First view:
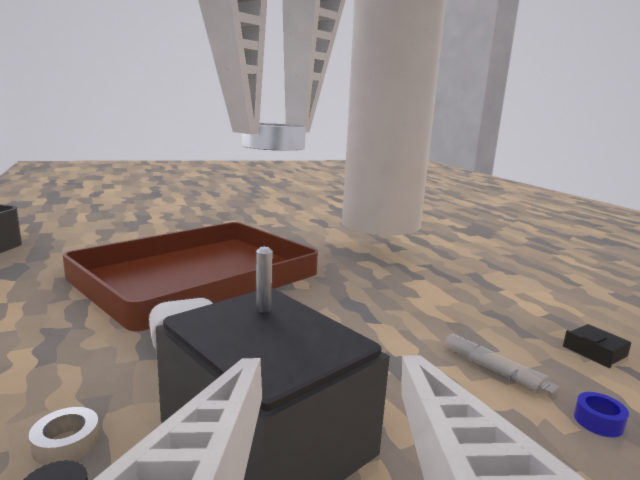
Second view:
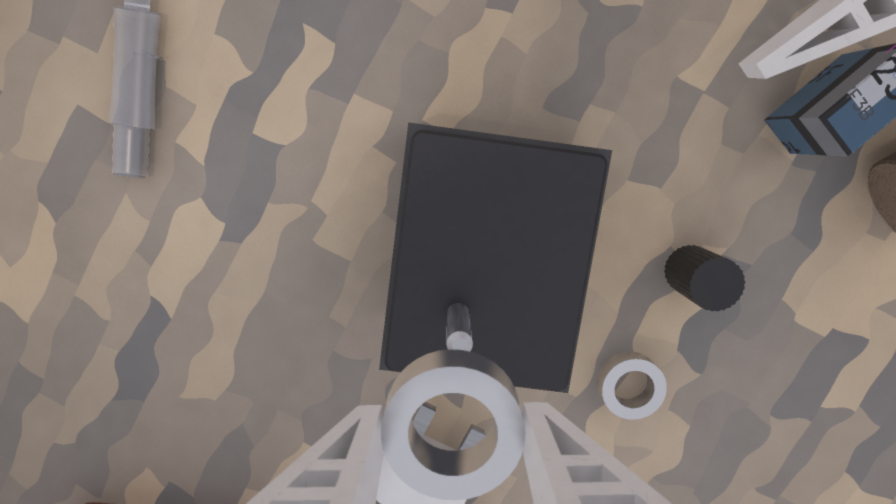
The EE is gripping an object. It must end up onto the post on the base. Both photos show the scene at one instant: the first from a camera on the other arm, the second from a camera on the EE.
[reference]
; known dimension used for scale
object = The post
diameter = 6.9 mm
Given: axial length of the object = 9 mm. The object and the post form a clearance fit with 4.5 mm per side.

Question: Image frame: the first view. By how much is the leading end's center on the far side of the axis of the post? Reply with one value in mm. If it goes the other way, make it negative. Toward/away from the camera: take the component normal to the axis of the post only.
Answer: 0

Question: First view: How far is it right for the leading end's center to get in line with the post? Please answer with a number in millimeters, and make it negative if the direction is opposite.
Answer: -3

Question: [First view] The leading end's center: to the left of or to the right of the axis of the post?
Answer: right
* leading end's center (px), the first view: x=273, y=147
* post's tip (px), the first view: x=264, y=248
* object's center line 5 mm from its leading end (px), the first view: x=273, y=134
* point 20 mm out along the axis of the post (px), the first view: x=265, y=202
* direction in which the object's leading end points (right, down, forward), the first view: [-0.06, 0.96, 0.28]
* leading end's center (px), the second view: x=452, y=412
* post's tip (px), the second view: x=459, y=345
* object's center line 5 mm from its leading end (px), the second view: x=452, y=424
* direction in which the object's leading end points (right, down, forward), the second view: [0.01, -0.19, 0.98]
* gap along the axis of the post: 43 mm
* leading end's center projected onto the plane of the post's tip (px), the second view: x=451, y=337
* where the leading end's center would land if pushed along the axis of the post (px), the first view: x=271, y=248

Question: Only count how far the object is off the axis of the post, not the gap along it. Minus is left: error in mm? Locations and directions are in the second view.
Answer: -2 mm

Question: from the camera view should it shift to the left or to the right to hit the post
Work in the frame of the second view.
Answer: to the right
